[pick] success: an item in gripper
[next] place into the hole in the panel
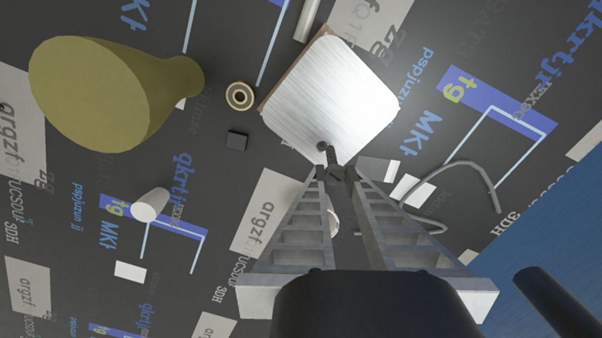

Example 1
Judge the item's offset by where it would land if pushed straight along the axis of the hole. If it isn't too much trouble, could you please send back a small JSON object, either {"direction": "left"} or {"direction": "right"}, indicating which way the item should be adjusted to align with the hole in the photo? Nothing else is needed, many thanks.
{"direction": "left"}
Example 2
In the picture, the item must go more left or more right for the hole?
More left
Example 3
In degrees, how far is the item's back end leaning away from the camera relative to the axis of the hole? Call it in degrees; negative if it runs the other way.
+6
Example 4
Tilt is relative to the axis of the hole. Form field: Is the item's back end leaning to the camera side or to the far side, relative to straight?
The back end leans 6° to the far side.
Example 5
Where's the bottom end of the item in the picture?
x=329, y=148
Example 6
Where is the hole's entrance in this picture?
x=322, y=147
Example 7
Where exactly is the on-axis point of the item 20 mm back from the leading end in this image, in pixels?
x=332, y=161
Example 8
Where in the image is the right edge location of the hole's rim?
x=327, y=145
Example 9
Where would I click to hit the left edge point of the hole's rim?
x=316, y=148
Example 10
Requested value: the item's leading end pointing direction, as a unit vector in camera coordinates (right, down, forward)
[0.01, -0.54, 0.84]
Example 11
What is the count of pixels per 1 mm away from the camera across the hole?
1.1
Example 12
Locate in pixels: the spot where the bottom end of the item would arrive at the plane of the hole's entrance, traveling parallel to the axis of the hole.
x=329, y=146
